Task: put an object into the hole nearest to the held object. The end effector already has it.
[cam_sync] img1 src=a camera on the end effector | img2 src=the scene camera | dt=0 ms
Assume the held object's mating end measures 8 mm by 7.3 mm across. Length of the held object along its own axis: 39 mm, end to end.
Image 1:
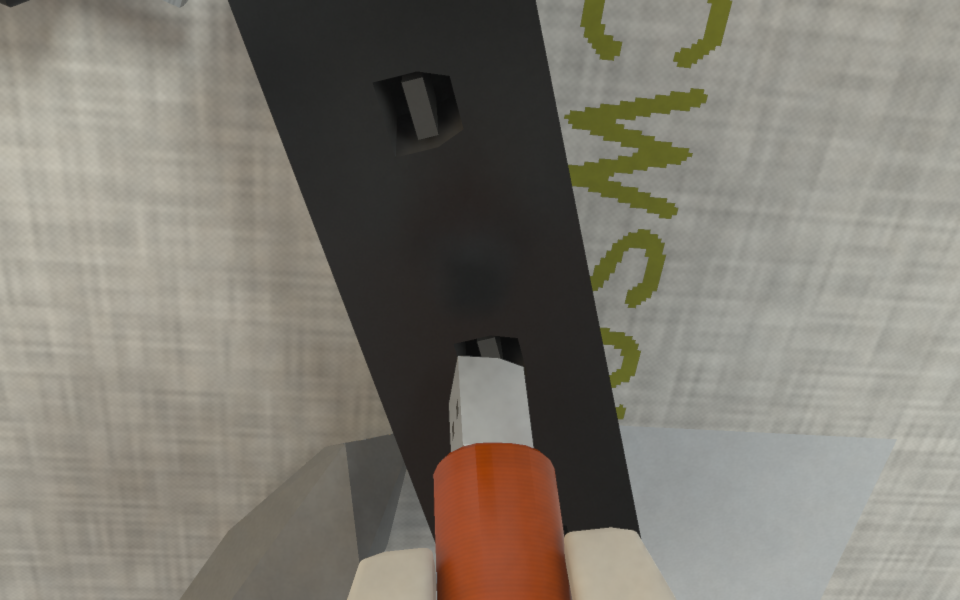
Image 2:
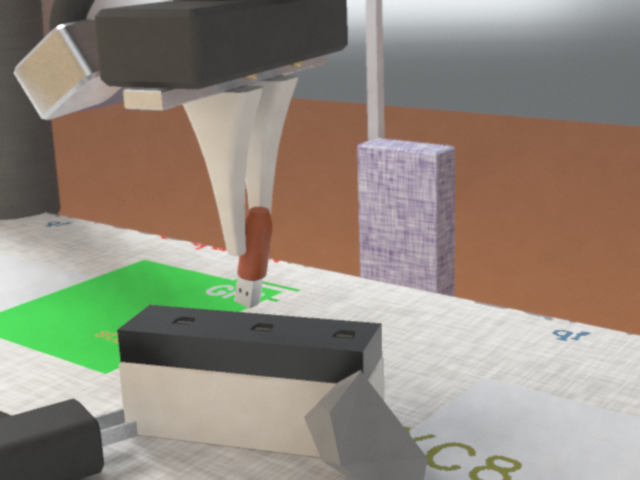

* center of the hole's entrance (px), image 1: [492, 363]
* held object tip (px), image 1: [486, 380]
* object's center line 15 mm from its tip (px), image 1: [495, 496]
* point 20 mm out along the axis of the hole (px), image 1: [506, 478]
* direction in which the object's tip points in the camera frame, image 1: [-0.06, -0.70, 0.72]
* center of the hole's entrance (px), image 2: [262, 327]
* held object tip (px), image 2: [248, 302]
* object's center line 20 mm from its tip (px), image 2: [254, 256]
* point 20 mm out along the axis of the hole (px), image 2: [260, 278]
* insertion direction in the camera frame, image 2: [0.04, 0.96, 0.29]
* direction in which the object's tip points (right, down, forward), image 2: [-0.14, 0.91, 0.39]
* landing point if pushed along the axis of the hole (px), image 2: [249, 326]
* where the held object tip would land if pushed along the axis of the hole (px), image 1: [480, 329]
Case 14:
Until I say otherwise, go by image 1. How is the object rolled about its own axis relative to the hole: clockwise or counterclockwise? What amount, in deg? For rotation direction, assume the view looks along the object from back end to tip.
21° clockwise
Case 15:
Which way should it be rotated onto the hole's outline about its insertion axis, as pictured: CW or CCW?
CCW
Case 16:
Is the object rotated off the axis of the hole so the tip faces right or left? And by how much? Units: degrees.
1° right
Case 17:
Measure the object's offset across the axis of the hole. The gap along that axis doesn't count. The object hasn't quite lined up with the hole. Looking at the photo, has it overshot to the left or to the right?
It has overshot to the left.
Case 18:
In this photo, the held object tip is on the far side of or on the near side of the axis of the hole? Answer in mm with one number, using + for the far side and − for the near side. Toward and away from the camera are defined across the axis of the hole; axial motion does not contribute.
-5.3
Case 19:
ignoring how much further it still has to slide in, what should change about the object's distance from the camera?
make it farther
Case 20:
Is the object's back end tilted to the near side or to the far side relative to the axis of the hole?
far side
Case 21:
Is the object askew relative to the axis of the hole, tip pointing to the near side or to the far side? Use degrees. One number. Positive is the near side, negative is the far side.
11
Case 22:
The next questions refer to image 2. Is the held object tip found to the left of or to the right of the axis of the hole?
left
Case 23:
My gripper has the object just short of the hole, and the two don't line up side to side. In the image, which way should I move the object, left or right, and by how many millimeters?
Right, 5.0 mm
